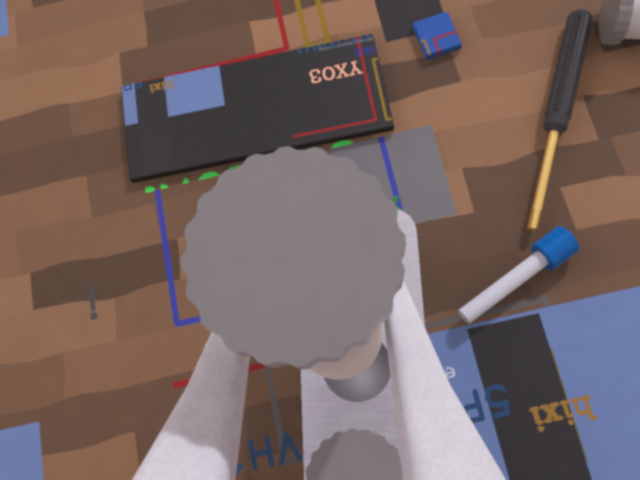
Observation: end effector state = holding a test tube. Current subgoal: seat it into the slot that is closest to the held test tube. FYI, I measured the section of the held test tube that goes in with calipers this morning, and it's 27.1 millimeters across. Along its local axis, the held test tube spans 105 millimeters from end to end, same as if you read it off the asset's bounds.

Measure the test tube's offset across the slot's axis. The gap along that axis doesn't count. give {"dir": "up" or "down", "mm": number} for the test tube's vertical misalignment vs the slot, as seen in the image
{"dir": "up", "mm": 4}
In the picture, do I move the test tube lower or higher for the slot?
Move it lower in the picture.
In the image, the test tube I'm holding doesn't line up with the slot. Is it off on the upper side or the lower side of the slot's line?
upper
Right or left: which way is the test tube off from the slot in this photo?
It's off to the left.
